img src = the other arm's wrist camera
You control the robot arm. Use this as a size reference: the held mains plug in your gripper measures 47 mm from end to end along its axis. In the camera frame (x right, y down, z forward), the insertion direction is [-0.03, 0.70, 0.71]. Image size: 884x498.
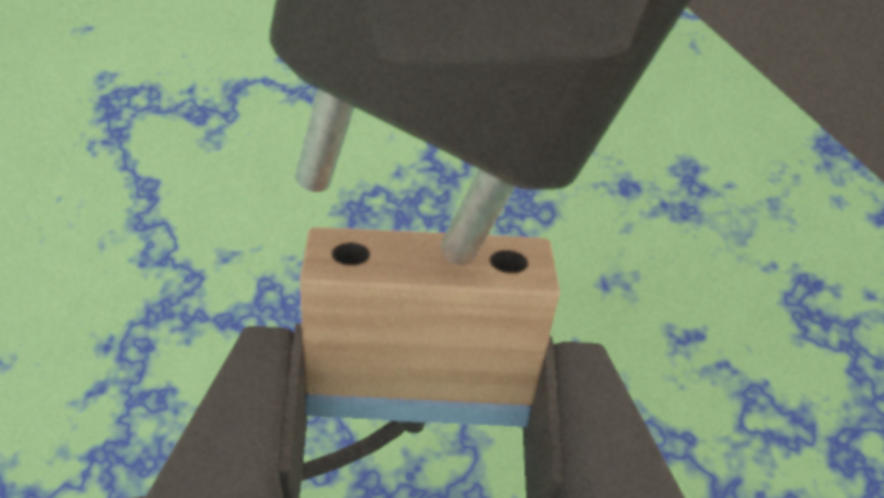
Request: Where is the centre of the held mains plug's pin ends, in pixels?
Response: (384, 217)

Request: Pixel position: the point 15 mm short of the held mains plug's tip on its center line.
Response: (425, 116)

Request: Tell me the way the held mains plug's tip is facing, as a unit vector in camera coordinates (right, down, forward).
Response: [-0.27, 0.54, 0.80]

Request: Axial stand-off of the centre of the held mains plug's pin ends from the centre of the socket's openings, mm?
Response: 4 mm

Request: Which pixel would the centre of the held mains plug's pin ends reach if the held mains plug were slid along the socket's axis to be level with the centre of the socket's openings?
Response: (382, 246)

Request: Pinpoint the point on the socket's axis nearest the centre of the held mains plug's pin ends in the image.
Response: (432, 228)

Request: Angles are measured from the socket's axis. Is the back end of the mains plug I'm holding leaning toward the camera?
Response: Yes.

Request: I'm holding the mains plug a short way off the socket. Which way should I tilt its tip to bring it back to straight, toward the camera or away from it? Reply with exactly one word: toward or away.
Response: toward

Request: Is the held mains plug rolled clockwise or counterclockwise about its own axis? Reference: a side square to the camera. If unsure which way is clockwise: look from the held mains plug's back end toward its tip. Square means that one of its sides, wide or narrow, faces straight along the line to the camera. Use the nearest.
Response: Clockwise

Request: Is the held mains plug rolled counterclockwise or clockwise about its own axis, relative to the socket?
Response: Clockwise

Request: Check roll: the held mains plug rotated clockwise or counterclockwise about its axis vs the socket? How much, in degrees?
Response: Clockwise, 17°

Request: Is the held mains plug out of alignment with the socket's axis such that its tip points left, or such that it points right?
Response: Left

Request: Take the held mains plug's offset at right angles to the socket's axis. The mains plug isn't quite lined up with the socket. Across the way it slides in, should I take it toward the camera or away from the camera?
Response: toward

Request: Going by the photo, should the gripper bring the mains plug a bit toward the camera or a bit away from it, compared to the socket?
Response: A bit toward the camera, 2 mm.
